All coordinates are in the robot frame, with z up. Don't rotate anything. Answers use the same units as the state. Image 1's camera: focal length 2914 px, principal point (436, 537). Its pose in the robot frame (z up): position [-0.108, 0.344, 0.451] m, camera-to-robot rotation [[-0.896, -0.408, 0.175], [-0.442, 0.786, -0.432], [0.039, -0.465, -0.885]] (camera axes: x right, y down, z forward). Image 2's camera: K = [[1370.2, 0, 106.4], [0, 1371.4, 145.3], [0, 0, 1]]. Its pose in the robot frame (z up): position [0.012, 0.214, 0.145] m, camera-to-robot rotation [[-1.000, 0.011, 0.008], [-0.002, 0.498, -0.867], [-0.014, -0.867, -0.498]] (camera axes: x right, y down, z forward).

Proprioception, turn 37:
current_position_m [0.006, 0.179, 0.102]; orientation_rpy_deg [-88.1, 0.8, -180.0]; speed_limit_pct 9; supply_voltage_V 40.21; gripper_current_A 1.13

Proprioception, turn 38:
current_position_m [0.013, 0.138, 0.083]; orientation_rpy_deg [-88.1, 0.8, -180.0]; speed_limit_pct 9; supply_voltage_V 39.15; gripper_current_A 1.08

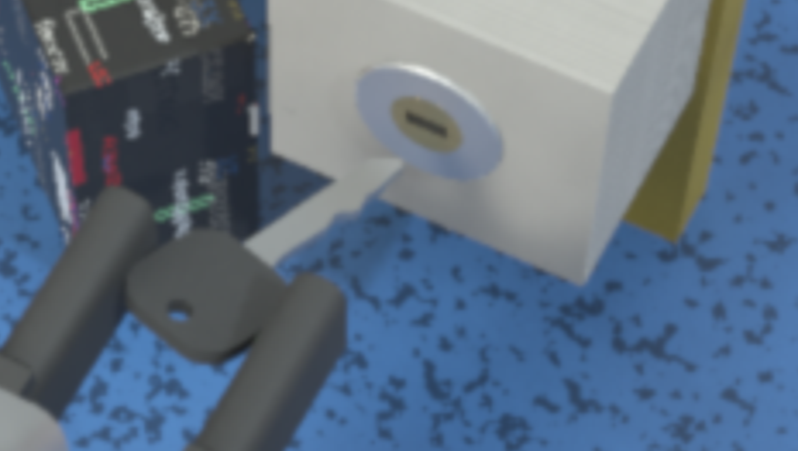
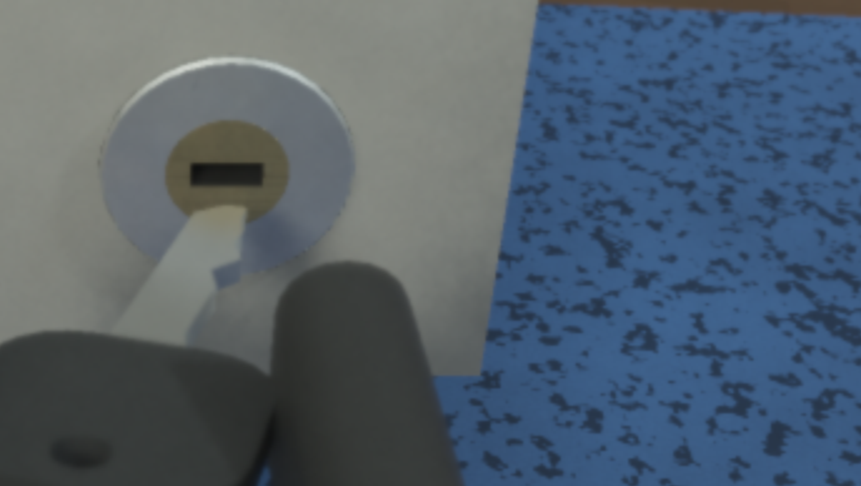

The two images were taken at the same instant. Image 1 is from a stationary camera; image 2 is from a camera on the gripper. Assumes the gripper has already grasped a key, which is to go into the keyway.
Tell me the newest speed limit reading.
9%

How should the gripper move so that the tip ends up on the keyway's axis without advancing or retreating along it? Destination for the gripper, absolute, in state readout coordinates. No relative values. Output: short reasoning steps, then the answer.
Now at [0.013, 0.138, 0.083]
Move by [0.000, 0.000, -0.001]
x: 0.013 + 0.000 = 0.013
y: 0.138 + 0.000 = 0.138
z: 0.083 - 0.001 = 0.082
Final answer: [0.013, 0.138, 0.082]

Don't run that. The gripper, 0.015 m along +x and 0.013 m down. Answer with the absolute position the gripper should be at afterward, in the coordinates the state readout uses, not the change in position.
[0.028, 0.138, 0.070]
